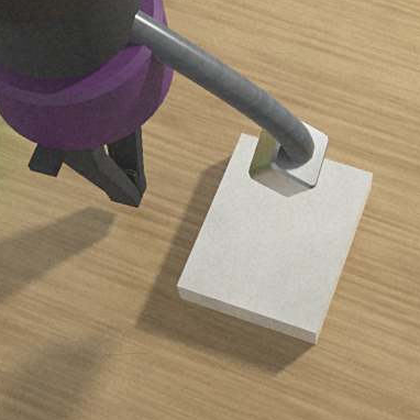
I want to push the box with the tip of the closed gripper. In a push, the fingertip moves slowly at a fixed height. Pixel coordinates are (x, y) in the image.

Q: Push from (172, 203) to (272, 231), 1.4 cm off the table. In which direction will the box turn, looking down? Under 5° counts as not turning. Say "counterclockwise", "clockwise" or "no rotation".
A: no rotation
